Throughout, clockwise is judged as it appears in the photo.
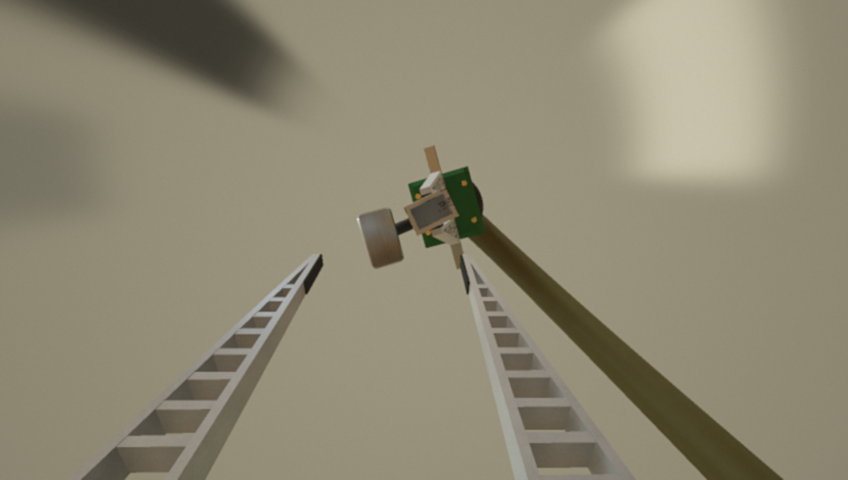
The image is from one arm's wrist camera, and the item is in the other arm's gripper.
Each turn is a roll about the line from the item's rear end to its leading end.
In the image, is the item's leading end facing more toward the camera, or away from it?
toward
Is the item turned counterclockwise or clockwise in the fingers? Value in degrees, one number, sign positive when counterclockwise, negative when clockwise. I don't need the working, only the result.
+10.7
